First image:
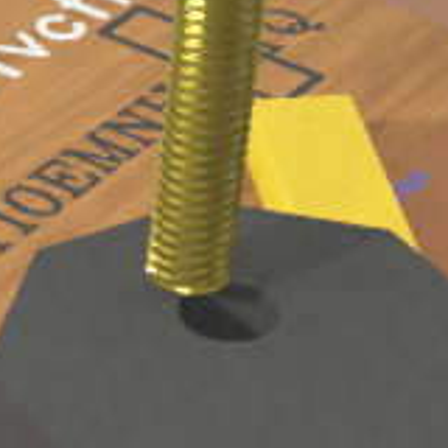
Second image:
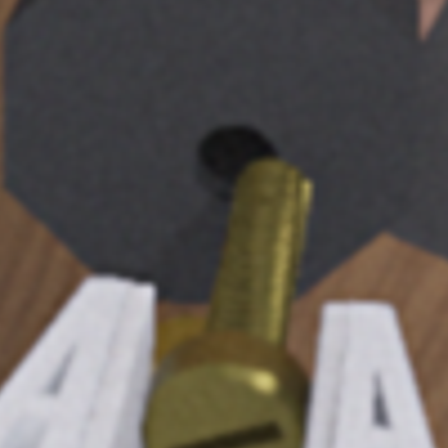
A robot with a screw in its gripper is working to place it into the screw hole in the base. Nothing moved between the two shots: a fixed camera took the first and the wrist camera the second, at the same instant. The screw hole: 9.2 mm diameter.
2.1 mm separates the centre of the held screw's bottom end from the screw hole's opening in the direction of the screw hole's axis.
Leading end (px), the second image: [273, 190]
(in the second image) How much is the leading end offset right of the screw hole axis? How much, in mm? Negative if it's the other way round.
+4.3
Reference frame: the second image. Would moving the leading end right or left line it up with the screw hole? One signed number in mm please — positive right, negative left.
-4.3
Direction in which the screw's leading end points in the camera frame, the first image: [-0.08, 0.89, 0.45]
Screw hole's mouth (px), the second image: [236, 163]
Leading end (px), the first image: [188, 273]
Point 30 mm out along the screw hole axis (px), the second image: [215, 299]
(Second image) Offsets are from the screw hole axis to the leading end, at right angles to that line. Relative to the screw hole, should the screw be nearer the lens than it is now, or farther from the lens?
Nearer
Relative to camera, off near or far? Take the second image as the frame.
Far
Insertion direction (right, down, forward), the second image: [0.03, -0.37, 0.93]
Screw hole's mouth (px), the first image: [228, 311]
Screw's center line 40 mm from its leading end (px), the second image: [231, 406]
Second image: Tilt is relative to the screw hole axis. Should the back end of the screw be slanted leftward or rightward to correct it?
It should be slanted rightward.
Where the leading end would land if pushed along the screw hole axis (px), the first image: [187, 292]
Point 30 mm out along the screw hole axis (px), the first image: [248, 22]
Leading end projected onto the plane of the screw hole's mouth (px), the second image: [274, 181]
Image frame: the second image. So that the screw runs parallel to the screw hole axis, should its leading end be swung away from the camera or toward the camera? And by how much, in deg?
Away, 3°
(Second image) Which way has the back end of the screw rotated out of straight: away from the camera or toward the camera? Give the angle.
Away from the camera, 3°
